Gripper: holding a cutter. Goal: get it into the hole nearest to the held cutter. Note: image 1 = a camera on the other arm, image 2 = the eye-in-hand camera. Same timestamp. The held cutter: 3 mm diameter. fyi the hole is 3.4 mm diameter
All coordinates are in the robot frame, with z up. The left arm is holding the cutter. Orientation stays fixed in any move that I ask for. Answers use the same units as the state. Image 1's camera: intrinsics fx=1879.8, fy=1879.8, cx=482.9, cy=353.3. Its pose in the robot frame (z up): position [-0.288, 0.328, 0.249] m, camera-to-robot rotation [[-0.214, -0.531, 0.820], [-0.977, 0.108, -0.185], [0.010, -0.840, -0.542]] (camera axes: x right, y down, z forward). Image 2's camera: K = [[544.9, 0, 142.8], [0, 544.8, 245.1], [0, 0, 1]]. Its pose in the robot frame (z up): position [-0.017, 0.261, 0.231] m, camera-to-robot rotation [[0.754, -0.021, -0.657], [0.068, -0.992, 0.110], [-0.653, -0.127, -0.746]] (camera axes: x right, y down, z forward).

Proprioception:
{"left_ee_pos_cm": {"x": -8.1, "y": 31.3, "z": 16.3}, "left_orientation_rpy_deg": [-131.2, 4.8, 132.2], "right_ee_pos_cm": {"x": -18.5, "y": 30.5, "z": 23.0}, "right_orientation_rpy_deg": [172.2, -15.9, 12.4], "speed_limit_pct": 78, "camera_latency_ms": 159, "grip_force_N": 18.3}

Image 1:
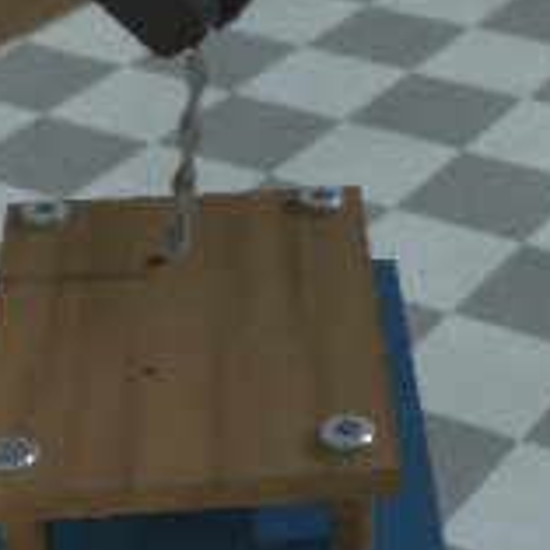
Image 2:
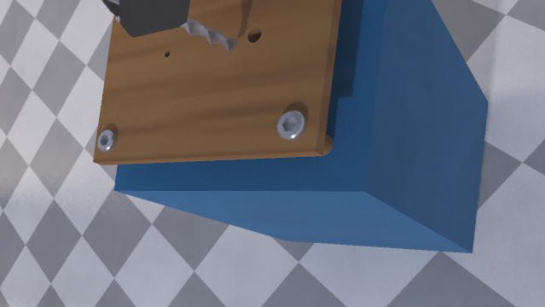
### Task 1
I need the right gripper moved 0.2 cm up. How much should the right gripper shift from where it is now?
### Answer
{"x": 0.0, "y": 0.0, "z": 0.2}

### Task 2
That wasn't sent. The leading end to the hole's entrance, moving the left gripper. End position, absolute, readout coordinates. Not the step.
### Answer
{"x": -7.7, "y": 31.6, "z": 16.0}
